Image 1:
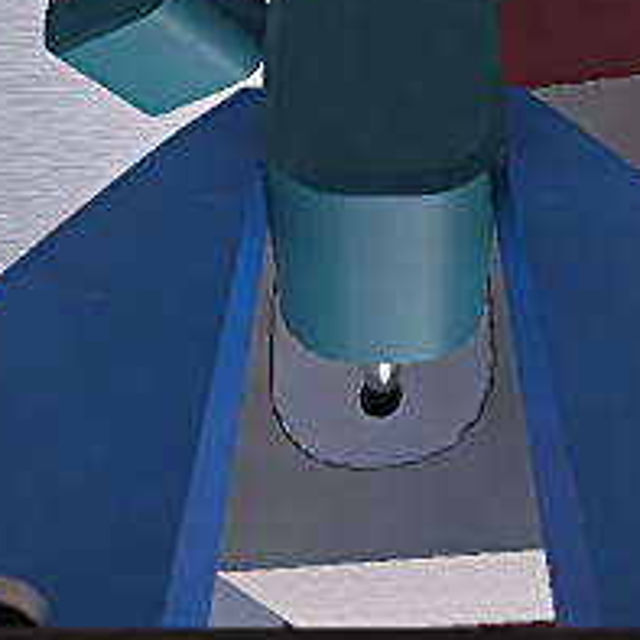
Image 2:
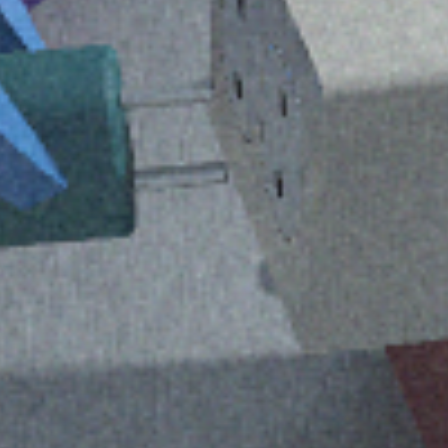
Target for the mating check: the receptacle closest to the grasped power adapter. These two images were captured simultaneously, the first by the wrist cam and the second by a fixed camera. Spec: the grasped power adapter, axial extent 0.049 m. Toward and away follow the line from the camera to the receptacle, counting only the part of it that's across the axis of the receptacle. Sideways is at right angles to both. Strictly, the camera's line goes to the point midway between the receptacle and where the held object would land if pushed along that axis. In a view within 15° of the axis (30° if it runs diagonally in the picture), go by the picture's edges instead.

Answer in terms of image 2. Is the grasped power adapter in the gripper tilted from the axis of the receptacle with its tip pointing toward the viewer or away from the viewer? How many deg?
Toward, 15 deg

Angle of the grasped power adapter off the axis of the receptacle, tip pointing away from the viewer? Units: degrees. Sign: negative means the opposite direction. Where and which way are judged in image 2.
-15

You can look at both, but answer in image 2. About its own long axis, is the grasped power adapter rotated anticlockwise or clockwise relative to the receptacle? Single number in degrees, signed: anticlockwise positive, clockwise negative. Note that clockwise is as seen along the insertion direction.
0

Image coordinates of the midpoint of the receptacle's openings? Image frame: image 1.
(379, 325)

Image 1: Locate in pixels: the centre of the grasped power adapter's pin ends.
(382, 307)

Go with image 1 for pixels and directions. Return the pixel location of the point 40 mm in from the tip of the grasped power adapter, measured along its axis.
(382, 93)

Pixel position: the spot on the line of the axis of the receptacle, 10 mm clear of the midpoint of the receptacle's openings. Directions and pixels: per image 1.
(361, 295)

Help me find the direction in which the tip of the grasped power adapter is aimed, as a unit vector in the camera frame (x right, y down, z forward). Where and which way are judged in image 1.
[0.00, 0.67, 0.74]

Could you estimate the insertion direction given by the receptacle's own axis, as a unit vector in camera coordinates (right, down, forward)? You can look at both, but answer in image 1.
[0.22, 0.55, 0.81]

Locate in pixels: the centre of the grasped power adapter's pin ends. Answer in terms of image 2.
(221, 131)

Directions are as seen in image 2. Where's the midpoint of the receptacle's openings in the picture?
(281, 143)

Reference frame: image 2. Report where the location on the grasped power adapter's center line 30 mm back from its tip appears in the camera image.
(60, 146)

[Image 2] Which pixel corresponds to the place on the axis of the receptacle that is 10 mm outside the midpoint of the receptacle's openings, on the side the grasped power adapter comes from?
(228, 149)

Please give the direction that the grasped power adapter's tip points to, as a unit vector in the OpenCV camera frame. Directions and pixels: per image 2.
[0.98, -0.09, -0.15]

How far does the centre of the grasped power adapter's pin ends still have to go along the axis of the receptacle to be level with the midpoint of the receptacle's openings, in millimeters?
10.8 mm

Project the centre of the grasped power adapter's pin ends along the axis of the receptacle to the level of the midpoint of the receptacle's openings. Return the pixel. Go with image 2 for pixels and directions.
(277, 125)

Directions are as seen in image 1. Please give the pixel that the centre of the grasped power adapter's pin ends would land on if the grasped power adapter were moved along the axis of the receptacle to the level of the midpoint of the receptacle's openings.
(400, 339)
